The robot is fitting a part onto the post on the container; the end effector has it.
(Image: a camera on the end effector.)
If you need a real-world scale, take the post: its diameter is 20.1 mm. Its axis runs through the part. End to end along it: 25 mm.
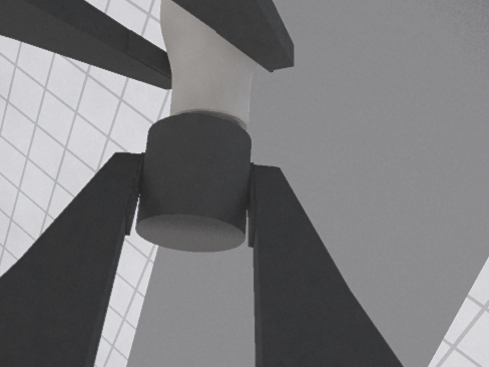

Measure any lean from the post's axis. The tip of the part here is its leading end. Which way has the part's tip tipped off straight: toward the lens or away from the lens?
Away from the lens, by 7°.

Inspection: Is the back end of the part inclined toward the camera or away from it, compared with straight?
The back end is inclined 7° toward the camera.

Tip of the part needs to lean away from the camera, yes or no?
No

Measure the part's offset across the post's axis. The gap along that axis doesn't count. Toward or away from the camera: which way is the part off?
Toward the camera

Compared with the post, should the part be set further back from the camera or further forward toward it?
Further back

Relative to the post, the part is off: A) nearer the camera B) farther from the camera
A

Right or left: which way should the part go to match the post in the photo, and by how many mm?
Right, 2 mm
